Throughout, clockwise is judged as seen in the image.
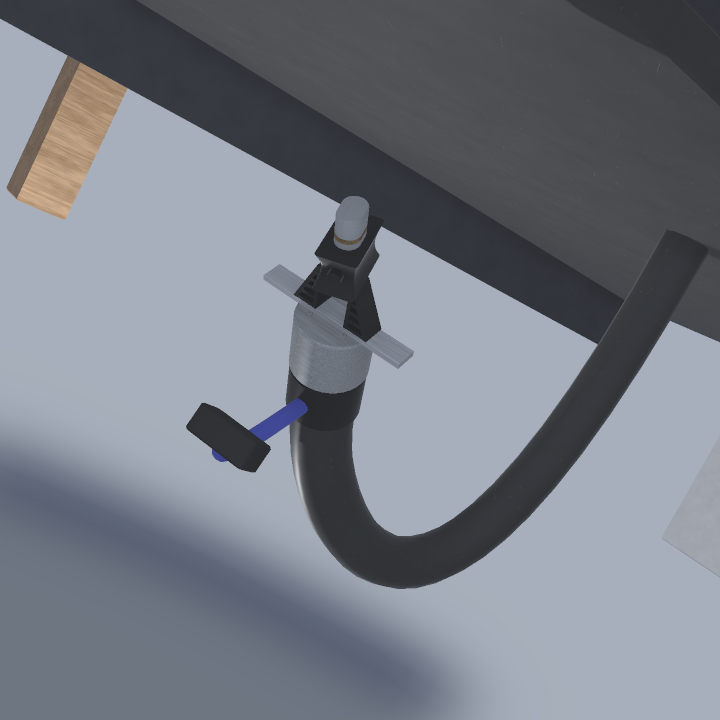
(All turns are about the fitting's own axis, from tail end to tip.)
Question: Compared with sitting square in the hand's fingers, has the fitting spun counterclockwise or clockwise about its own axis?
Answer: Counterclockwise
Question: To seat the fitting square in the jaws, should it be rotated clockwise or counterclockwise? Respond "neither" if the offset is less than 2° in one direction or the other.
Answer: Clockwise
